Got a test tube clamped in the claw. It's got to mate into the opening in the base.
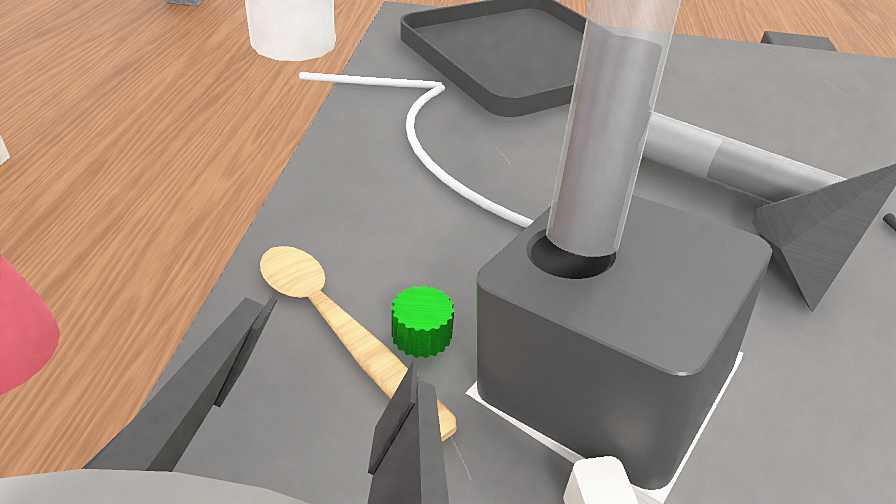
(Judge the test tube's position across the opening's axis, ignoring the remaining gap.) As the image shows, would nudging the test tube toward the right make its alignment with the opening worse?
Yes

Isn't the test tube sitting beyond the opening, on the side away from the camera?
Yes

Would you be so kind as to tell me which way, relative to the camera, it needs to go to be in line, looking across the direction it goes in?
Toward the camera

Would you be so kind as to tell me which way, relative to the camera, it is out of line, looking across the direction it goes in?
Away from the camera

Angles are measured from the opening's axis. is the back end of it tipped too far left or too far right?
right

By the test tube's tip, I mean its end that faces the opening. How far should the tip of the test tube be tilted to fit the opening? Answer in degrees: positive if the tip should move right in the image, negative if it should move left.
+5°

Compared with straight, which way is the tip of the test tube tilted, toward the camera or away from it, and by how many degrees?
Toward the camera, 10°

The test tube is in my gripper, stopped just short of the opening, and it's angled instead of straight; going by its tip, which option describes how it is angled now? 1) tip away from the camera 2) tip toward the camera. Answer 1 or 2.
2
